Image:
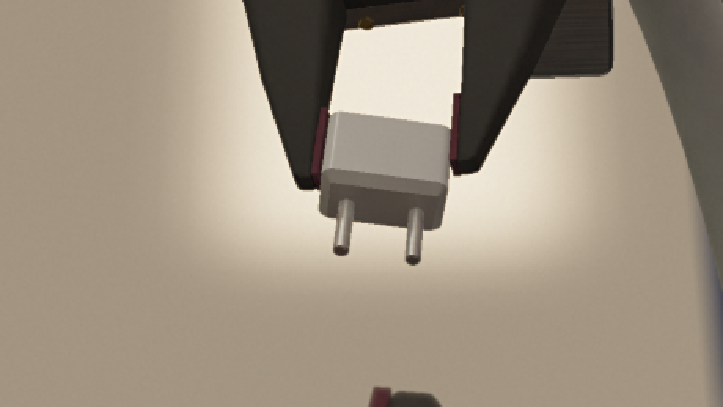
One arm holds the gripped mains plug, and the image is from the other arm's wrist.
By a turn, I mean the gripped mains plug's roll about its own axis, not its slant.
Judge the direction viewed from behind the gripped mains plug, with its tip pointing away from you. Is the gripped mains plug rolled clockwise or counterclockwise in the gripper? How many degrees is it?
counterclockwise, 19°

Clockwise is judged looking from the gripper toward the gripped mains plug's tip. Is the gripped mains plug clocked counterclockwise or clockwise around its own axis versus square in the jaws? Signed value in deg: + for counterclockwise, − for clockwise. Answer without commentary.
19

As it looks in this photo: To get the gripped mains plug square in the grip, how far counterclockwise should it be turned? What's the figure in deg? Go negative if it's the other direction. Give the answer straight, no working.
19

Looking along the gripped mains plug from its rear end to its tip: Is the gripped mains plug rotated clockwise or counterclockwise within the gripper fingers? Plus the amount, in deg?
counterclockwise, 19°
